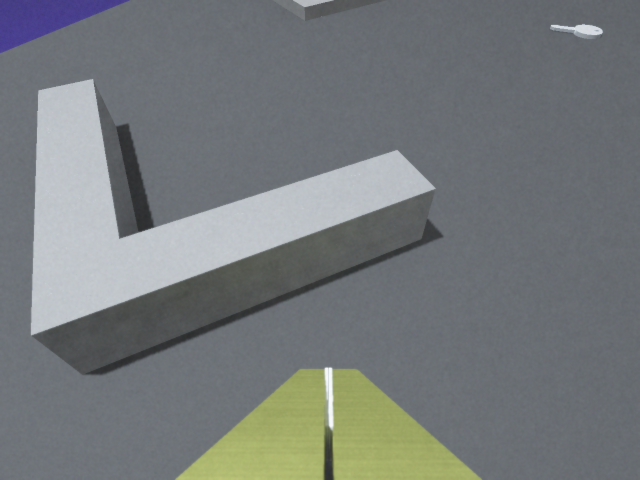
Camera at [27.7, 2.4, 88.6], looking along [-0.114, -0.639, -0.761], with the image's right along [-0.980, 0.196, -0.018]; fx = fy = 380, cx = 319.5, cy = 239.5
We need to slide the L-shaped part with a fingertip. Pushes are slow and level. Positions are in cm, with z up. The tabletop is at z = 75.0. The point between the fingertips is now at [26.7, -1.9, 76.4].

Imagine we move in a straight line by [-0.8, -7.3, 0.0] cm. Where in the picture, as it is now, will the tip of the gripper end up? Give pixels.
[312, 217]

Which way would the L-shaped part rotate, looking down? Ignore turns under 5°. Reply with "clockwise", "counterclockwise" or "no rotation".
counterclockwise

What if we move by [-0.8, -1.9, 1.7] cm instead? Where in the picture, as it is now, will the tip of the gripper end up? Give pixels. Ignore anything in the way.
[338, 299]

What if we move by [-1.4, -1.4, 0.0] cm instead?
[358, 334]

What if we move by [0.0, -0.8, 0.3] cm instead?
[323, 353]
